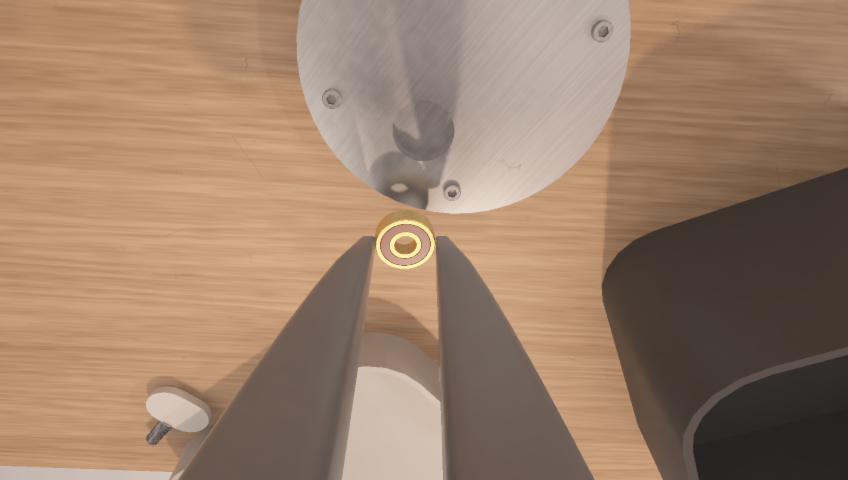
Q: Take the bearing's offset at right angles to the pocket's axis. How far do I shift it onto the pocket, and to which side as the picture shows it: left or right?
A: 4.2 mm to the right

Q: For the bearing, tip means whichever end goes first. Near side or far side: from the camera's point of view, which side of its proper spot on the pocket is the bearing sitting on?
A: Far side

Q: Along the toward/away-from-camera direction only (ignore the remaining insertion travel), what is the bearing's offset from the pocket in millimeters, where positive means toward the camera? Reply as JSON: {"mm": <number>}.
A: {"mm": -29.7}

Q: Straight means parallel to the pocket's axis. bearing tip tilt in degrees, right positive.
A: -5
